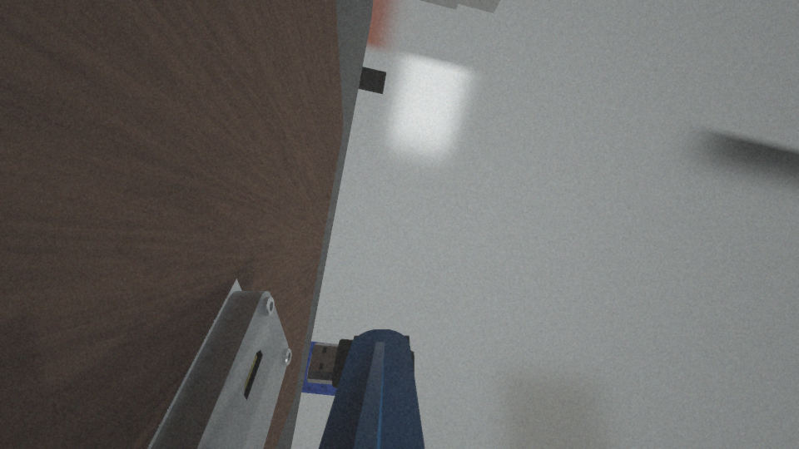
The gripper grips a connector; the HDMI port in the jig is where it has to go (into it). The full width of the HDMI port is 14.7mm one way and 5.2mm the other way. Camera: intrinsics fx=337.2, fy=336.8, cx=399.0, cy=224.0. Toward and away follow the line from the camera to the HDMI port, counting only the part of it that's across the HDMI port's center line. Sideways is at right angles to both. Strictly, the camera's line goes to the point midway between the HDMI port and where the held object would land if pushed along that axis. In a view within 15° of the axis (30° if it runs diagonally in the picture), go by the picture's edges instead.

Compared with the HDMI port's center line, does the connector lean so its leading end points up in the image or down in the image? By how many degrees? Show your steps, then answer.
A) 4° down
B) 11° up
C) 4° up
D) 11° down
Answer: Leading end at (311, 360)
10 mm back along its center line: (339, 362)
If it were straight, that would be at (339, 360)
The difference has a component of 2.2 px down in the image
At about 2.99 px/mm, that's 2.2 / 2.99 = 0.7 mm
Its tail end leans asin(0.7 / 10) = 4° that way, so its leading end points up in the image
Answer: C
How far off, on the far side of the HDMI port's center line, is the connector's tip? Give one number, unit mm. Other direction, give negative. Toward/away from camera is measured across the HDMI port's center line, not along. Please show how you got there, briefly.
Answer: Leading end at (311, 360), HDMI port at (253, 372)
Gap along the axis ≈ 13.7 mm
Pushed straight in, it lands at (273, 360)
Its miss has a component of 18.4 px farther from the camera
Scale that way ≈ 1.1 px/mm
Offset = 18.4 / 1.1 = 16.7 mm
Answer: 16.7
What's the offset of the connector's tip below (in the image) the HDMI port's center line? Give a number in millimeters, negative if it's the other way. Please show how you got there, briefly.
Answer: Leading end at (311, 360), HDMI port at (253, 372)
Gap along the axis ≈ 13.7 mm
Pushed straight in, it lands at (273, 360)
Its miss has a component of 11.9 px up in the image
Scale that way ≈ 3.26 px/mm
Offset = 11.9 / 3.26 = 3.7 mm
Answer: -3.7
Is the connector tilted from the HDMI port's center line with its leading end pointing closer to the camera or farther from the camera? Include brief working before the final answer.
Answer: Leading end at (311, 360)
10 mm back along its center line: (339, 362)
If it were straight, that would be at (339, 360)
The difference has a component of 0.3 px farther from the camera
At about 0.46 px/mm, that's 0.3 / 0.46 = 0.7 mm
Its tail end leans asin(0.7 / 10) = 4° that way, so its leading end points closer to the camera
Answer: closer
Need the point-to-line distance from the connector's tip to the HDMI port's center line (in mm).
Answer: 17.0
